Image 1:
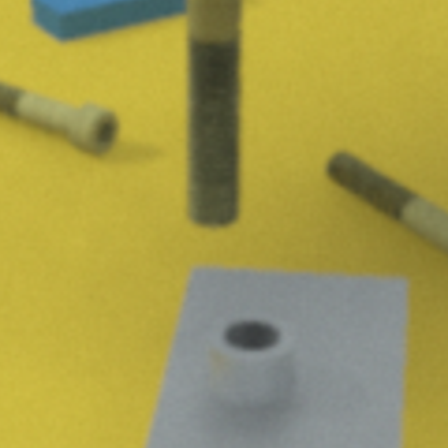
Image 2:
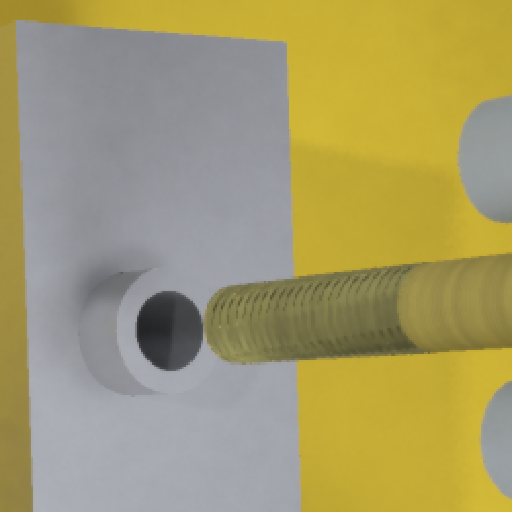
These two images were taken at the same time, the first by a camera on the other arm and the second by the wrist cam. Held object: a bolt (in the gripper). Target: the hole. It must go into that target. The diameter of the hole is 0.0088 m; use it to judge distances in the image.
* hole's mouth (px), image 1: (251, 335)
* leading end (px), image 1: (213, 217)
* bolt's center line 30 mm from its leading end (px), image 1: (214, 28)
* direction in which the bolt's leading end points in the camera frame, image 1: [0.03, 0.89, 0.45]
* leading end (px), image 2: (233, 324)
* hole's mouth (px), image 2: (169, 330)
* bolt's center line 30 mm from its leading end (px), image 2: (437, 307)
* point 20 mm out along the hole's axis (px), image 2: (279, 320)
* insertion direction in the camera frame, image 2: [-0.51, 0.00, 0.86]
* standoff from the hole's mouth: 0.0203 m
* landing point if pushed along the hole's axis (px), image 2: (124, 334)
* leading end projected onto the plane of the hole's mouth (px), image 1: (213, 334)
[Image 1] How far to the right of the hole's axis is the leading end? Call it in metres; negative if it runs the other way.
-0.0059
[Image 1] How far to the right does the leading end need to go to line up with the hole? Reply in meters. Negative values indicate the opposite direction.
+0.0059
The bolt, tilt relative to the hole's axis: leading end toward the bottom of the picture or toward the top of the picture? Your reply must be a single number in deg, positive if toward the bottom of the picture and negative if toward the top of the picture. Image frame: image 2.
0
